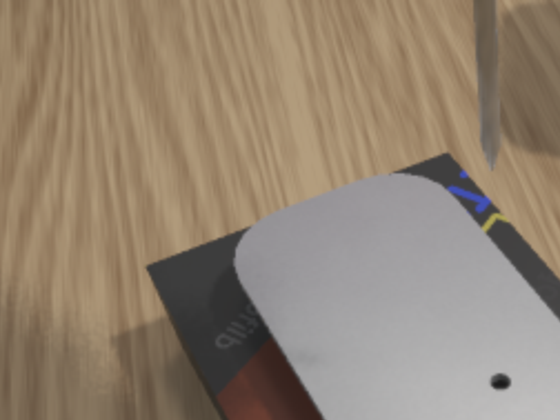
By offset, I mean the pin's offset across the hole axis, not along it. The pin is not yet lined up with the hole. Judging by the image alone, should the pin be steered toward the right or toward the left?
Toward the right

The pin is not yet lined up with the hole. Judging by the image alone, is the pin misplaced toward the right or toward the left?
Toward the left

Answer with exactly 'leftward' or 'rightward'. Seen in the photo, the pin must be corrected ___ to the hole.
rightward

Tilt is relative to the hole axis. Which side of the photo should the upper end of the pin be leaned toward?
The right.

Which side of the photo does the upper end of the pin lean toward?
The left.

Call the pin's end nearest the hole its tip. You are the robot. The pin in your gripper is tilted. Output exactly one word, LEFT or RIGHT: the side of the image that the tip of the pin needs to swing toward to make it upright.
LEFT
